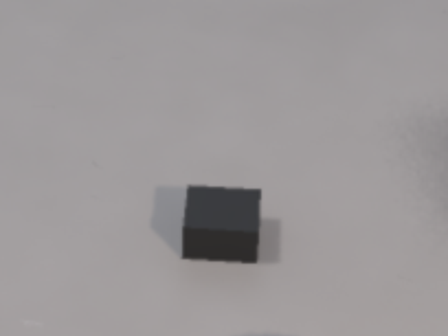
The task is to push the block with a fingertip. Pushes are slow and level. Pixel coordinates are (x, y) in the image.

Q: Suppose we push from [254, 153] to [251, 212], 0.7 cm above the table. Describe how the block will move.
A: It slides, and turns clockwise by about 35° (seen from above).
